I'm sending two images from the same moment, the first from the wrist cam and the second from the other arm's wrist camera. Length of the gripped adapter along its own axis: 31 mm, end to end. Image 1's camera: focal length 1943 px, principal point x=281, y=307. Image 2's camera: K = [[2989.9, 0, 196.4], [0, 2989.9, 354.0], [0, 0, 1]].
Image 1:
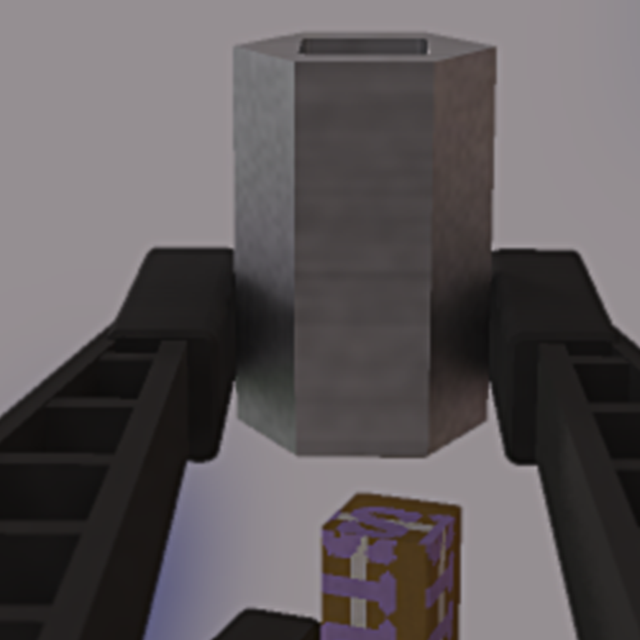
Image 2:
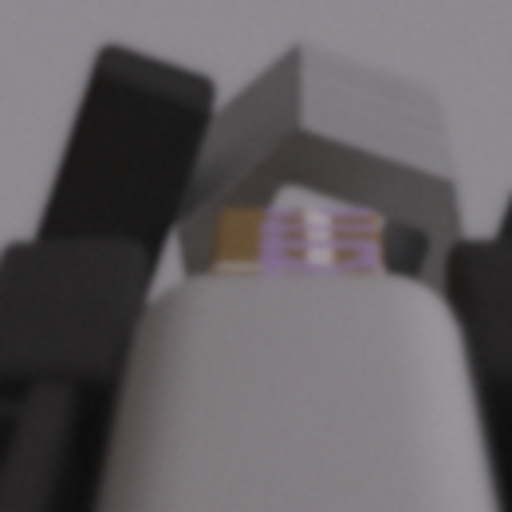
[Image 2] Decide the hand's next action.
Twist the gripped adapter 20° clockwise, as seen from its rear end. Move the gripped adapter 2.1 mm left and 1.8 mm up in the image. Then push it straight on.
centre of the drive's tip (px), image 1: x=392, y=517
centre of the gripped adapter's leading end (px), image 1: x=361, y=422
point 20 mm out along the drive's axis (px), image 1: x=395, y=283
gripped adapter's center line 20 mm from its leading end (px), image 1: x=363, y=180
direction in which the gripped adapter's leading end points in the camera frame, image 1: [0.00, 0.97, 0.26]
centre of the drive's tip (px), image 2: x=296, y=288
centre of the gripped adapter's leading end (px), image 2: x=330, y=282
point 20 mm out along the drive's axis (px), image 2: x=296, y=213
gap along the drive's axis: 8.6 mm
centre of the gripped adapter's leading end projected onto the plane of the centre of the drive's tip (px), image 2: x=332, y=317
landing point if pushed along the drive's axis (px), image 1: x=361, y=521
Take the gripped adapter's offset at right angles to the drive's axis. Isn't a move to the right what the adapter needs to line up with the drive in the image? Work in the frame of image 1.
Yes
